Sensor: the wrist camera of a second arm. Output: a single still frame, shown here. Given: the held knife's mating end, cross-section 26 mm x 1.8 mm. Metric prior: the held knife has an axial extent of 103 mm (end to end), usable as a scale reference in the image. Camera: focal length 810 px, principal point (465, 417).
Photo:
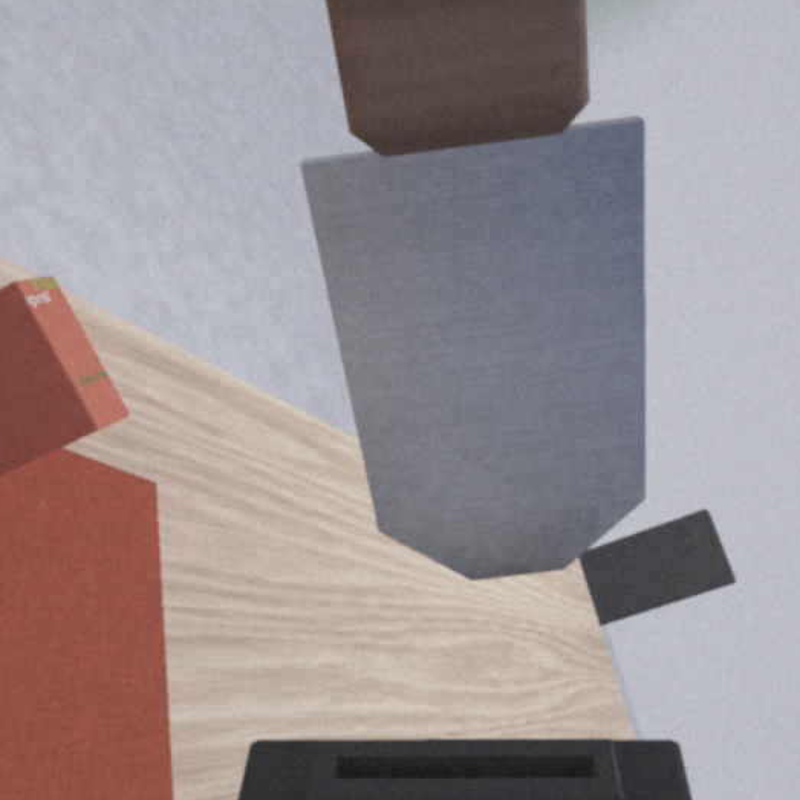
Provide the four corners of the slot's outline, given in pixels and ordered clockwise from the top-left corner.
(336, 756), (593, 755), (597, 777), (332, 778)
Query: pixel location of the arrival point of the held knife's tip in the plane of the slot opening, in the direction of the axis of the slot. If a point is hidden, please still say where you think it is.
(512, 691)
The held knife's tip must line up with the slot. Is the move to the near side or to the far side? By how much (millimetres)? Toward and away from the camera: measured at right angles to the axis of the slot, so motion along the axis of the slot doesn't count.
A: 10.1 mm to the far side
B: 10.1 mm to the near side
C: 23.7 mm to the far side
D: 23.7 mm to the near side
B
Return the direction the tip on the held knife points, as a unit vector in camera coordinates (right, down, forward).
[0.11, 0.86, 0.50]
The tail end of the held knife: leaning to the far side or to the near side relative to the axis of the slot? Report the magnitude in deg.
0°
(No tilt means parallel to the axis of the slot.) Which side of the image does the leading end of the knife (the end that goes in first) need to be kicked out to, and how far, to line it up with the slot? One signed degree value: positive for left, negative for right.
7°
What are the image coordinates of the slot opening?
(464, 766)
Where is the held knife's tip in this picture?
(517, 572)
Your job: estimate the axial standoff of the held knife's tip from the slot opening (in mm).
17.5 mm
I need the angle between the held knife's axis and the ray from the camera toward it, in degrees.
49°
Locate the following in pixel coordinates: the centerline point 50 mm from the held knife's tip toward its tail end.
(460, 40)
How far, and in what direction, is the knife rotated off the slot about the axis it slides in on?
3 degrees counterclockwise
